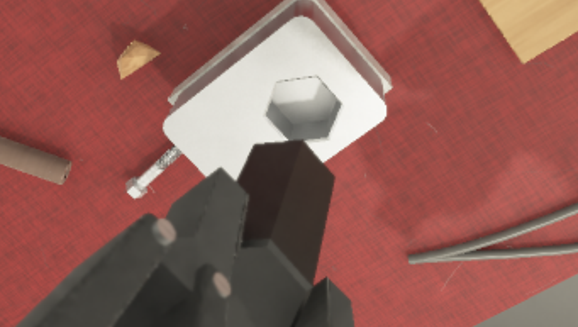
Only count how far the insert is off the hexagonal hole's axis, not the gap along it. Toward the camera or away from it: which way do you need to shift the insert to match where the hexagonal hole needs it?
Away
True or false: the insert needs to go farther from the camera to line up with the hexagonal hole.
True
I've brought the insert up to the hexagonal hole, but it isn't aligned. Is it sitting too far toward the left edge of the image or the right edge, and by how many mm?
The left edge, 2.7 mm
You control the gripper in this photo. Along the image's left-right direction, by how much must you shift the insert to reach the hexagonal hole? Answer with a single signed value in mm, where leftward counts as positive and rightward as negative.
-2.7 mm
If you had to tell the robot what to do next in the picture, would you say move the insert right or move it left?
I'd say move it right.
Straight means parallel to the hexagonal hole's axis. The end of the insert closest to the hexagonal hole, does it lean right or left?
It leans right.
